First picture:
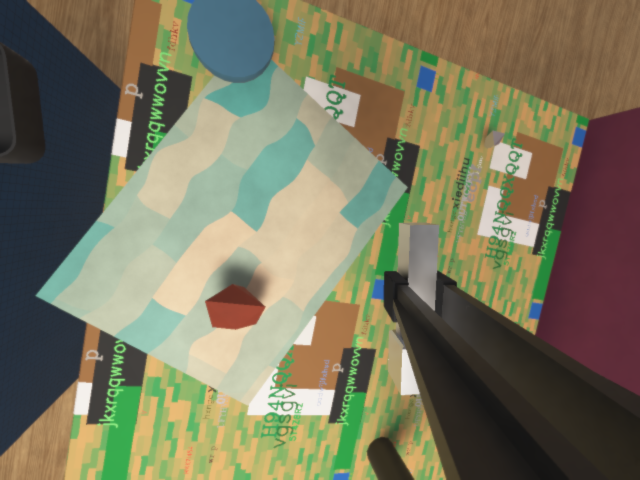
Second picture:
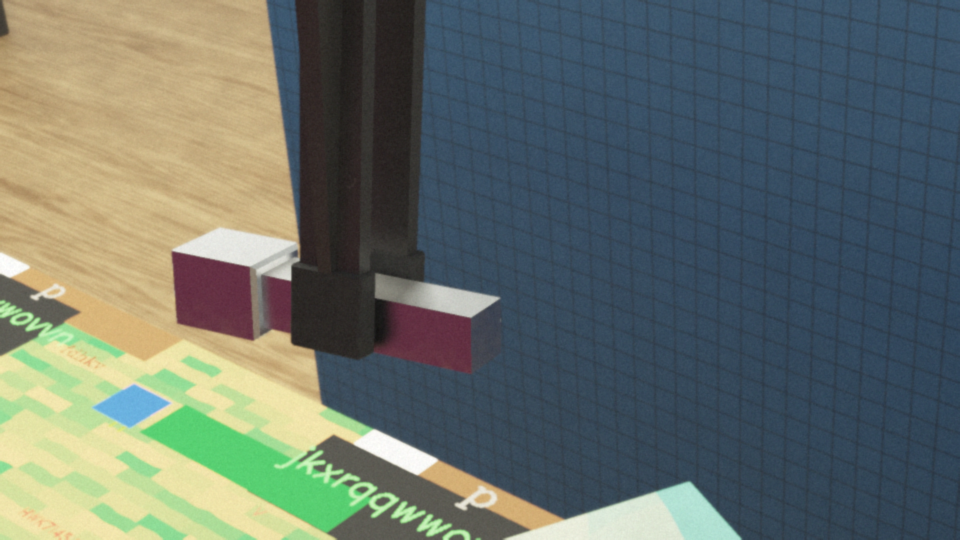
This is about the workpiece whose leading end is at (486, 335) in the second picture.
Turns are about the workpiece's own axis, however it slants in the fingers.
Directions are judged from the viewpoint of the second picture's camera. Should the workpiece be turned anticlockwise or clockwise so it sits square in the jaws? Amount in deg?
clockwise, 5 degrees
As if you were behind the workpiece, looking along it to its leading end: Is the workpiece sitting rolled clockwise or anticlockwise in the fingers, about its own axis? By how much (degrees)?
clockwise, 5 degrees
